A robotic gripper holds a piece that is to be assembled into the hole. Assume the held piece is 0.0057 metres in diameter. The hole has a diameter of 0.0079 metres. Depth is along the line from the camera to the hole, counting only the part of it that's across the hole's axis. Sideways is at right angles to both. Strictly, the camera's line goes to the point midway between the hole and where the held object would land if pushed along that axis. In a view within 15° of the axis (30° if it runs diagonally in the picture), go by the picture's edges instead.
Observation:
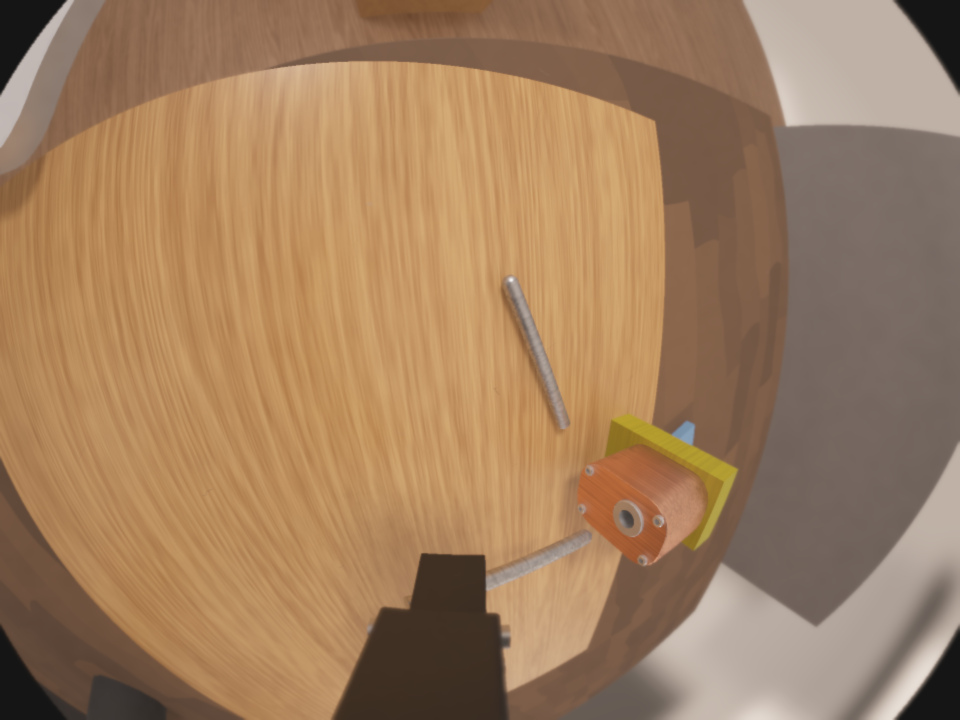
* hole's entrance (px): [626, 519]
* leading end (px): [589, 534]
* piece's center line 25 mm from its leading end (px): [534, 561]
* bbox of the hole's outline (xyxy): [619, 509, 634, 528]
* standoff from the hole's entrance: 17 mm
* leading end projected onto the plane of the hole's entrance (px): [622, 516]
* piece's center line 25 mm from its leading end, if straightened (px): [528, 562]
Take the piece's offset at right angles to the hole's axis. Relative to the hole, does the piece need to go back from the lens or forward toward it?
Forward toward the lens, 1 mm.
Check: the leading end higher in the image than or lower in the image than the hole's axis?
higher
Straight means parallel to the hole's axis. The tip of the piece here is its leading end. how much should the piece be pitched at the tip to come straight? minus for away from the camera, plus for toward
+9°
